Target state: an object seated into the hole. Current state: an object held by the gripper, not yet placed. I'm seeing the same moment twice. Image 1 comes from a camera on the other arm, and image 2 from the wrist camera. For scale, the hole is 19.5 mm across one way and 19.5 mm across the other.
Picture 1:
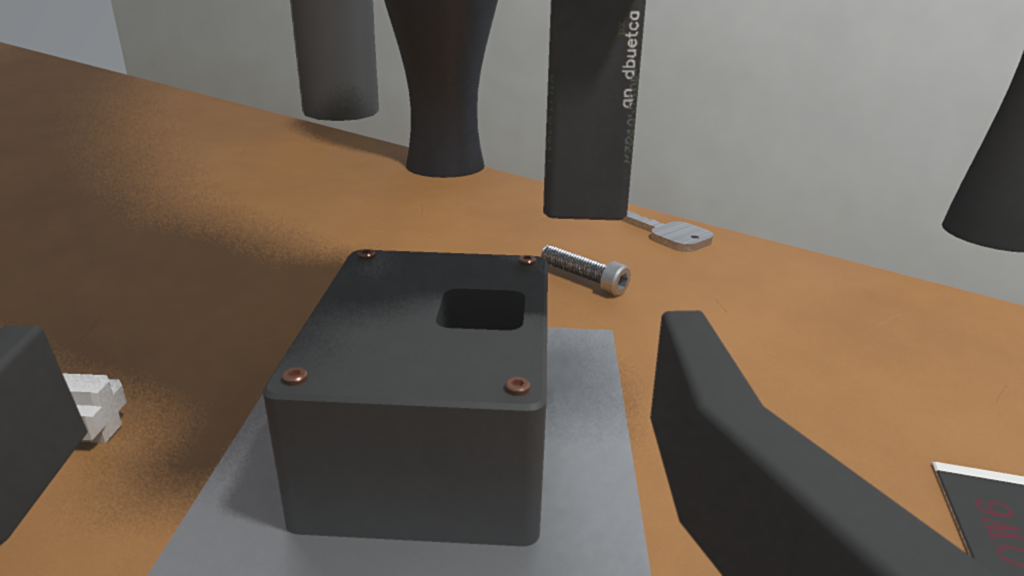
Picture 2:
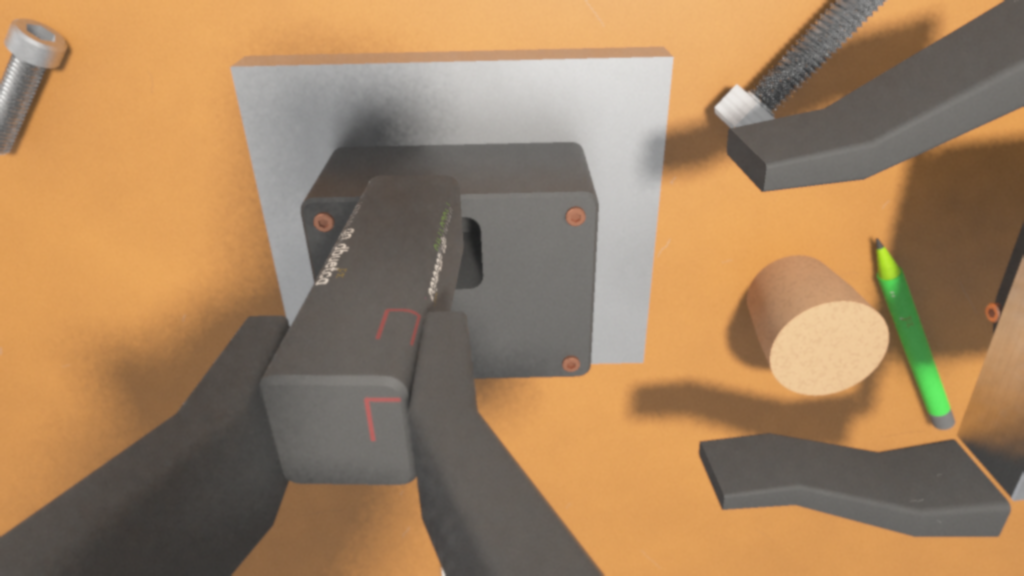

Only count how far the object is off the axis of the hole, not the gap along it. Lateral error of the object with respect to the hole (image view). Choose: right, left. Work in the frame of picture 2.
Left
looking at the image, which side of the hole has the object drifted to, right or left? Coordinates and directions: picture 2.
left
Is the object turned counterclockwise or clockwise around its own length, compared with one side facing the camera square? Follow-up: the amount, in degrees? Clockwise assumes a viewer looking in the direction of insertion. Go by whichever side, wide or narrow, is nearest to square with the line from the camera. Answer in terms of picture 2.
Counterclockwise, 22 degrees
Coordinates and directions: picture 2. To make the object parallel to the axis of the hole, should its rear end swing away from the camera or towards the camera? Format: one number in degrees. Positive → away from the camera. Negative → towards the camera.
-1
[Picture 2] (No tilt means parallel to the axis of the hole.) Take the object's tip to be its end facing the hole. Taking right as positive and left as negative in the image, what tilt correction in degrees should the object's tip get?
-3°
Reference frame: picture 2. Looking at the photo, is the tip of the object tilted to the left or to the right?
To the right.
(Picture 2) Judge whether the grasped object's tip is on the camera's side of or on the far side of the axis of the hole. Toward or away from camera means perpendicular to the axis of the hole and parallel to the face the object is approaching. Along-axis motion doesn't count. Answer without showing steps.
Camera's side
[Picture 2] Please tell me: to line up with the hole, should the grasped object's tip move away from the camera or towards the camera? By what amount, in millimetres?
Away, 20.7 mm
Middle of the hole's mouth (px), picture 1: (482, 308)
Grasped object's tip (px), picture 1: (583, 208)
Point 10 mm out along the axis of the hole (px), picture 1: (481, 268)
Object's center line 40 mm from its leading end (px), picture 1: (595, 5)
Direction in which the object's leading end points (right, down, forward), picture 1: [-0.02, 0.91, 0.41]
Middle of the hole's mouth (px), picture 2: (441, 254)
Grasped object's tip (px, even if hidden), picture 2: (417, 216)
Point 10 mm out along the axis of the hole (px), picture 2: (438, 275)
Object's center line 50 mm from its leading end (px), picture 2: (358, 381)
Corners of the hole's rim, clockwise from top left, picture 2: (396, 218), (480, 216), (483, 288), (404, 290)
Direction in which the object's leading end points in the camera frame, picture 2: [0.04, -0.52, 0.85]
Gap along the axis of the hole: 24.5 mm
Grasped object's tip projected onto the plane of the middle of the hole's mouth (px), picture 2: (429, 168)
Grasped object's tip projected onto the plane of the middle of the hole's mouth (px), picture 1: (576, 309)
